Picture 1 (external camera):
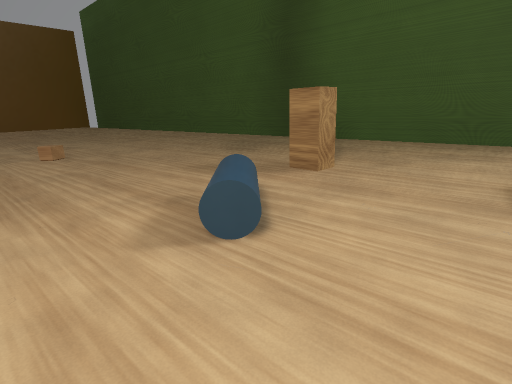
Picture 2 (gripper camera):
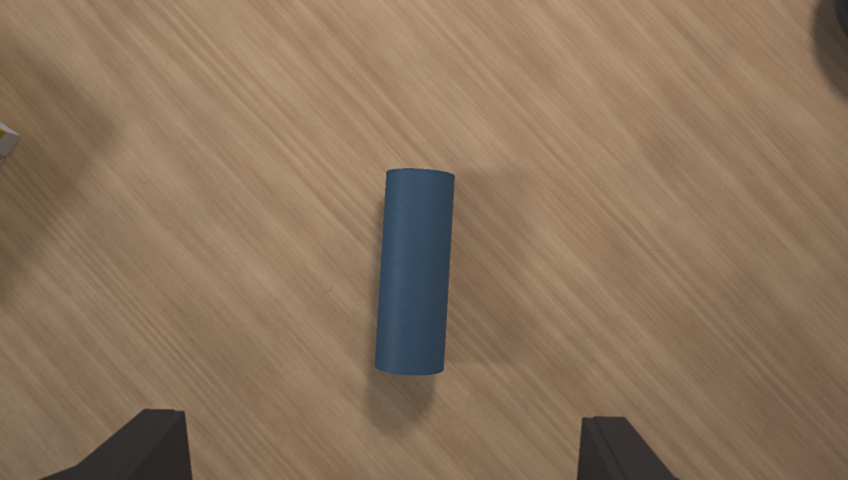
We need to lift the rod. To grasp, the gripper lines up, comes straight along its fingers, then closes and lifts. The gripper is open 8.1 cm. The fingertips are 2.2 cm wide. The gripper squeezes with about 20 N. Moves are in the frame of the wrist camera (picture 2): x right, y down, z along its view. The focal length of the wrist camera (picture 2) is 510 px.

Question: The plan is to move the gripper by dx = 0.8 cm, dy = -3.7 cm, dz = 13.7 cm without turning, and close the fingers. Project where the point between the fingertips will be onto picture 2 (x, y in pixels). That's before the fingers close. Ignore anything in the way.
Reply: [422, 258]

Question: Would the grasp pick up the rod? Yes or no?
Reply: Yes
